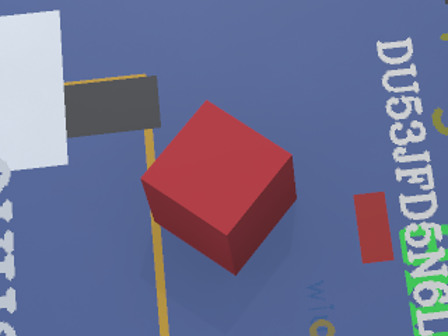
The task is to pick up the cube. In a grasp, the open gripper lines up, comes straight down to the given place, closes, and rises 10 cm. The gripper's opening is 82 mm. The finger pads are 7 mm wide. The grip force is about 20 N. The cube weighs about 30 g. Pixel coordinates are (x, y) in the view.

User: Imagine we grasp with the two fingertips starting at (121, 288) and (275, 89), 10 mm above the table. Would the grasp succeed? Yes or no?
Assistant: Yes
